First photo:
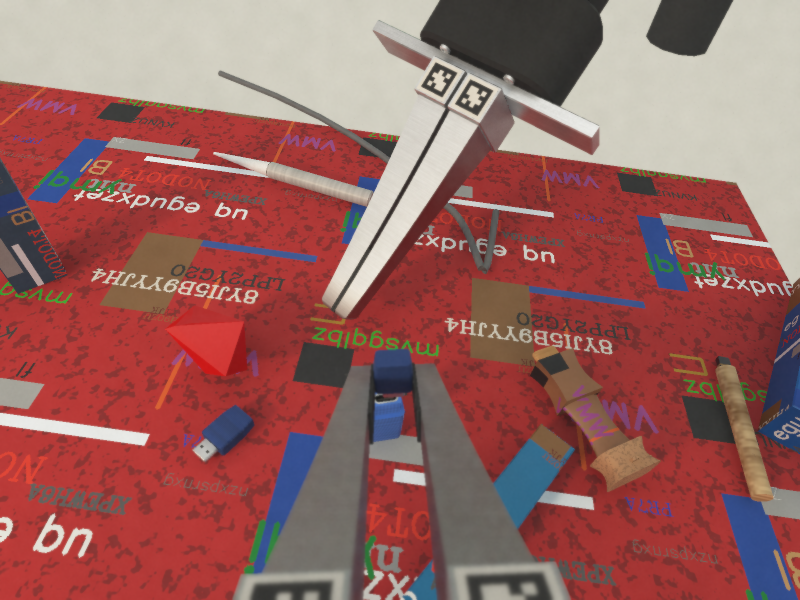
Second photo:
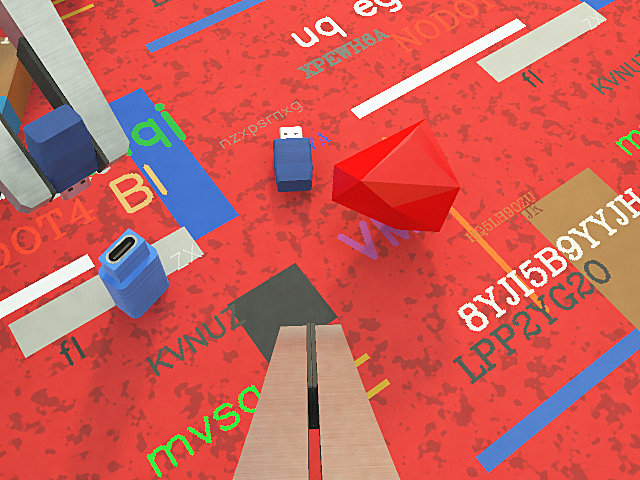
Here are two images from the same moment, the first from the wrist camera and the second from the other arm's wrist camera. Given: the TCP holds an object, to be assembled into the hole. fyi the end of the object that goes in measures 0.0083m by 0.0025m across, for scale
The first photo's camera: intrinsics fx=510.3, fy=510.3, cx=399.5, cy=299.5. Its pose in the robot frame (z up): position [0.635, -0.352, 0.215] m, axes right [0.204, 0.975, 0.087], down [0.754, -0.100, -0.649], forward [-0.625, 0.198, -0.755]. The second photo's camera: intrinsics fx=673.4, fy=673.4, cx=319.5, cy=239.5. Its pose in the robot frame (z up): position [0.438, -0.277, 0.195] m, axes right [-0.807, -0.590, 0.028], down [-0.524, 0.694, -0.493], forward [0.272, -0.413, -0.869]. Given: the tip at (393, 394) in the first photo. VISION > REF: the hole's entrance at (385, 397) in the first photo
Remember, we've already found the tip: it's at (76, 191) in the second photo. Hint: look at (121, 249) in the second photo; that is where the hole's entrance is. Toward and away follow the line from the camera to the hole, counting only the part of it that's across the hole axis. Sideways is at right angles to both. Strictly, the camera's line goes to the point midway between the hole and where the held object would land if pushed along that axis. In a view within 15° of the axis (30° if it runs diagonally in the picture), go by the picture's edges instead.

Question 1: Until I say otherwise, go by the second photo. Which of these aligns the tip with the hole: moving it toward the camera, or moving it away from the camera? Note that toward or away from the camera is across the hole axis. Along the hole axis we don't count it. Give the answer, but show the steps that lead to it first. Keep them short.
The second photo: tip at (76, 191), hole at (121, 249)
The first photo: tip at (393, 394), hole at (385, 397)
Let g be the gap along the axis, d the offset away from the second photo's camera, and s the offset to the right in the second photo
s ≈ -3.8 mm
In the second photo it looks 18.2 mm out along the axis: 0.53 g + 0.85 d + 0.02 s = 18.2
In the first photo it looks 1.6 mm out along the axis: 0.5 g - 0.86 d + 0.09 s = 1.6
Solving: g = 19.7 mm, d = 9.2 mm
Answer: toward
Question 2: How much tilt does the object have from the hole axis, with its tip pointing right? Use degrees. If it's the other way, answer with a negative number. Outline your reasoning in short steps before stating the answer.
Tip at (76, 191)
20 mm back along its center line: (57, 137)
If it were straight, that would be at (51, 142)
The difference has a component of 7.7 px right
At about 4.5 px/mm, that's 7.7 / 4.5 = 1.7 mm
Its rear end leans asin(1.7 / 20) = 5° that way, so its tip points left
Answer: -5
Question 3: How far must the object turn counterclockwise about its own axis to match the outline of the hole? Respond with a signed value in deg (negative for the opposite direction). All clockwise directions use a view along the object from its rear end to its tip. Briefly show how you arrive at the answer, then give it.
Across its tip, its midline runs from (62, 199) to (90, 182)
Matched to the hole, that would run from (64, 200) to (88, 181)
So it's rolled about 8° clockwise
Answer: 8
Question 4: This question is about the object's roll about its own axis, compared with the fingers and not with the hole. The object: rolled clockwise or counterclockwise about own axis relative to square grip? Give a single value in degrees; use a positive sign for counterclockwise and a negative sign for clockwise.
2
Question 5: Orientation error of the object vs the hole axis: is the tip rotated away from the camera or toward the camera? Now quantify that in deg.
toward, 2 degrees
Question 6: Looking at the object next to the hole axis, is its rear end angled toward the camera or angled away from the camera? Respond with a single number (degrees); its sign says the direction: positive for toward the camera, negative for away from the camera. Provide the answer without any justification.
-2
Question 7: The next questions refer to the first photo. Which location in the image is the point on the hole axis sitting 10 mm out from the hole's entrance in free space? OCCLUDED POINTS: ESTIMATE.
(387, 385)
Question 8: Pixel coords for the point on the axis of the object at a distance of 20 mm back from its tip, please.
(392, 365)
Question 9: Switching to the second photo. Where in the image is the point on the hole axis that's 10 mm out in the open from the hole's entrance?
(113, 230)
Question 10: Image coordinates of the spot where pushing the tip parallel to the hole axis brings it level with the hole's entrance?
(96, 229)
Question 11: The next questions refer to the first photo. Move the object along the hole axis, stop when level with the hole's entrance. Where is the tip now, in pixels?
(390, 419)
